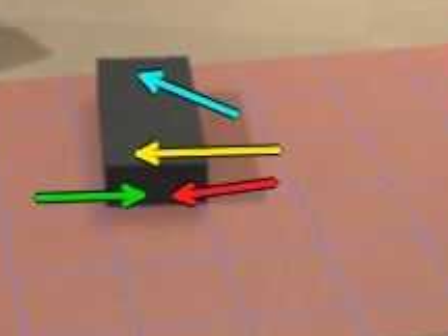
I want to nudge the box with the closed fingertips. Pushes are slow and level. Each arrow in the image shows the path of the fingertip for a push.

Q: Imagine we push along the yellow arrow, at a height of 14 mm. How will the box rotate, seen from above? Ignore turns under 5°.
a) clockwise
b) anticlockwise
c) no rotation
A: a
